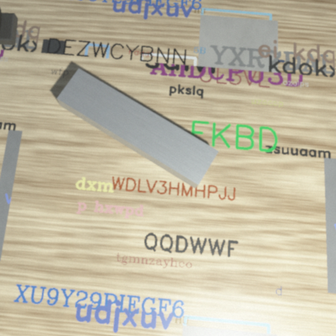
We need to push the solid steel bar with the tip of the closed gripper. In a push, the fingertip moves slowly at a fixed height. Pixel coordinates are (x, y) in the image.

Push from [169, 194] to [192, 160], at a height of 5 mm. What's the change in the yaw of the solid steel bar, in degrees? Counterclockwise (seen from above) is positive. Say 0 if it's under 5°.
13
